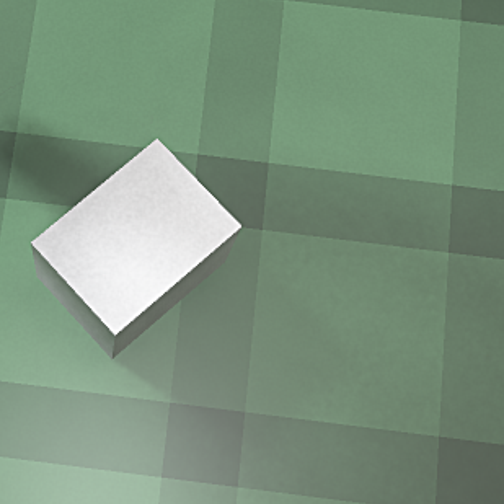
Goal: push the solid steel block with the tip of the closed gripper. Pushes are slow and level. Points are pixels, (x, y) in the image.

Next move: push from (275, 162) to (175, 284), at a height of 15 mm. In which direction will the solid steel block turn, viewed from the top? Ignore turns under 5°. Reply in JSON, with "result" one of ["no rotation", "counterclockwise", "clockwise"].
{"result": "clockwise"}

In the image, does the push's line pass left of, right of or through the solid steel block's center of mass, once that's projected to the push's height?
Right of it

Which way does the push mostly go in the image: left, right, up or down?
down
